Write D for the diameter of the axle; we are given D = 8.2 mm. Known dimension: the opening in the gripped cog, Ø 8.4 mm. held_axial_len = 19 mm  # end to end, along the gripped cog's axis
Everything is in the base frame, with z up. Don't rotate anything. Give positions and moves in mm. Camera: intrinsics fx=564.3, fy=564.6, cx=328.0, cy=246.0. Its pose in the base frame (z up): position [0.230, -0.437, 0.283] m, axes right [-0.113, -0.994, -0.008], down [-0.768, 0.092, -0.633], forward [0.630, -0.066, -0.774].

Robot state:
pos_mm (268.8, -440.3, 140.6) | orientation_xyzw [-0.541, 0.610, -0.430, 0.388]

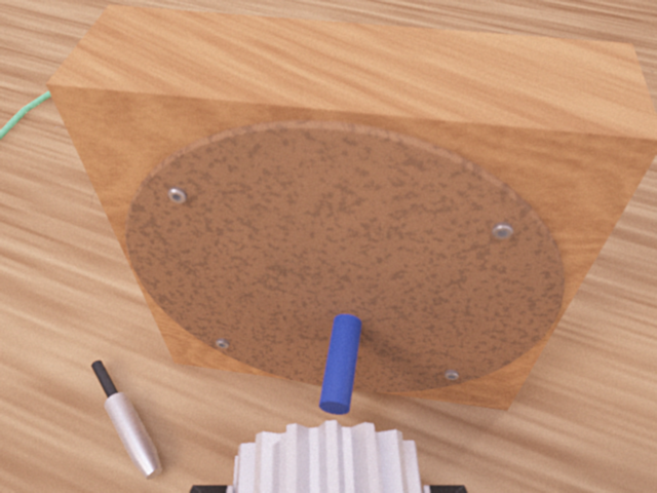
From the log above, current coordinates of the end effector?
(268.8, -440.3, 140.6)
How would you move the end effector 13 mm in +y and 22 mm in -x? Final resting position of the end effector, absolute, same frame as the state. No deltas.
(246.8, -427.3, 140.6)
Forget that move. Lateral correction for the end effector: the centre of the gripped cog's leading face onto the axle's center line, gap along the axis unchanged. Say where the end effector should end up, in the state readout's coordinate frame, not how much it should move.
(268.8, -440.3, 140.6)
